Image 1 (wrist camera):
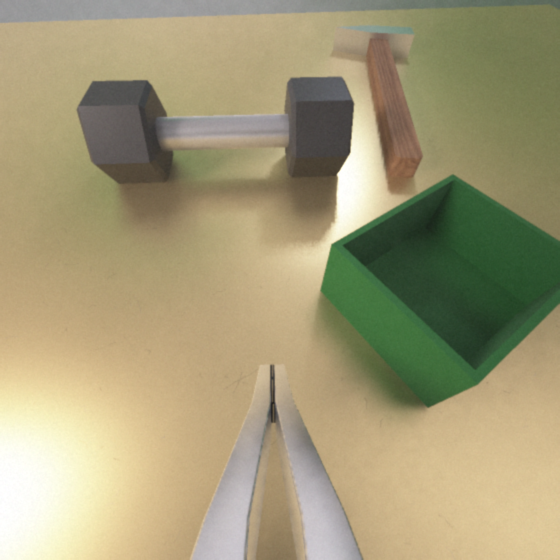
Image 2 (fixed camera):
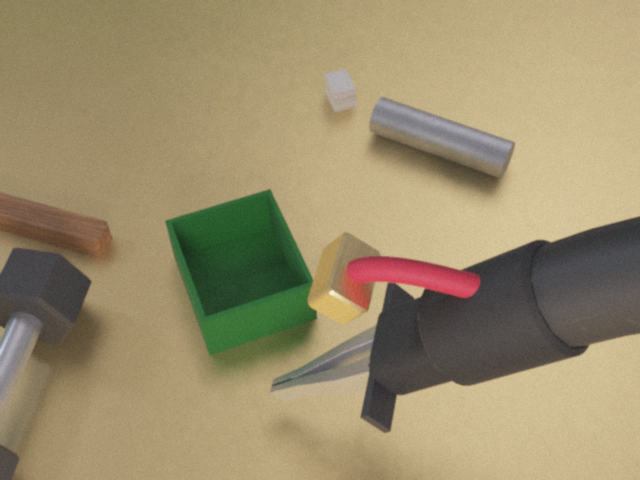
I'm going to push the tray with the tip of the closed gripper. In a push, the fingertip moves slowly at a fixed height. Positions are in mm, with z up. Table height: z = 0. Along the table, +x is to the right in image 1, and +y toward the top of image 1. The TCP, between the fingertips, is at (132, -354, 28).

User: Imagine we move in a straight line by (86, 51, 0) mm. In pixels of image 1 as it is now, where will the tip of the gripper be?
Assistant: (431, 286)

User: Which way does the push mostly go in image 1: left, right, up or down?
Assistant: right

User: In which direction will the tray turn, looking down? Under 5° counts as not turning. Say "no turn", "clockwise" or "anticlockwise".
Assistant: no turn

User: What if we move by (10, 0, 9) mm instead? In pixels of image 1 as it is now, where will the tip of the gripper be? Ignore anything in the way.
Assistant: (295, 374)

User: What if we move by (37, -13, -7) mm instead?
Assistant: (353, 415)

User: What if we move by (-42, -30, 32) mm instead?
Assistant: (131, 449)

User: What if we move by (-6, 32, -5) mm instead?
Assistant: (261, 320)

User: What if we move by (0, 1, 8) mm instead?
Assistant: (272, 373)

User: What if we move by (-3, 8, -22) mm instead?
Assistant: (267, 375)
